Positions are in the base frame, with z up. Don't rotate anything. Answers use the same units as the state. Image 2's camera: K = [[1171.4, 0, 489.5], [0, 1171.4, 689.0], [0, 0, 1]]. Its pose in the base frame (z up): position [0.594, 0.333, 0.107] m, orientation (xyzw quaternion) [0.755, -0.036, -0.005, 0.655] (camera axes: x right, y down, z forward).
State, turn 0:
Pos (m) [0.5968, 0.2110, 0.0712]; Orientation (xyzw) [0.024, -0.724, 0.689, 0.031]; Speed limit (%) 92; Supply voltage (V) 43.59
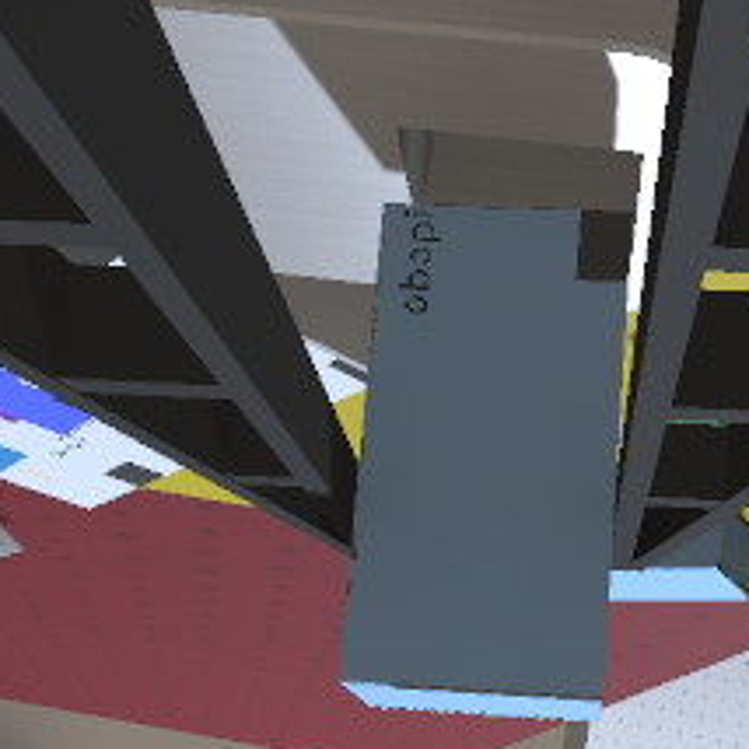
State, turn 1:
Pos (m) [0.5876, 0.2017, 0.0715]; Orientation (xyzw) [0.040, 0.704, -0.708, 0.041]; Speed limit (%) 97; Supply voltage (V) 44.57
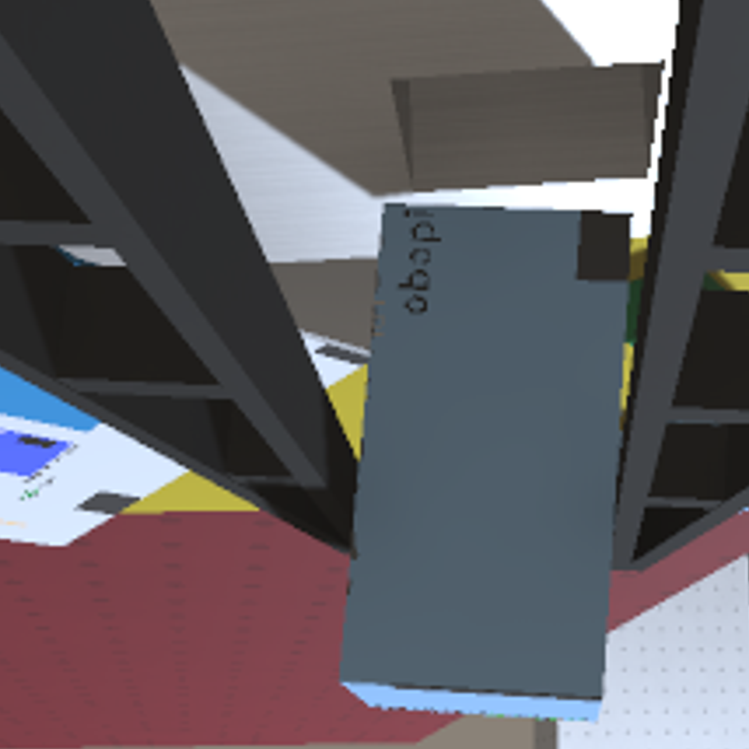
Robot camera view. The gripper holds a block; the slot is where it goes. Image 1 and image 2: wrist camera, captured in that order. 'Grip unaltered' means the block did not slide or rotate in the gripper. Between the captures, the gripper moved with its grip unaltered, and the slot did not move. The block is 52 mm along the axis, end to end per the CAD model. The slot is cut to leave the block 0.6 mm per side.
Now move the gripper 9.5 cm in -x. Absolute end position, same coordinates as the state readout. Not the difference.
[0.4926, 0.2017, 0.0715]
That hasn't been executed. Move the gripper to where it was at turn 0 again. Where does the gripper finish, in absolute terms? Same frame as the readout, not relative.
[0.5968, 0.2110, 0.0712]
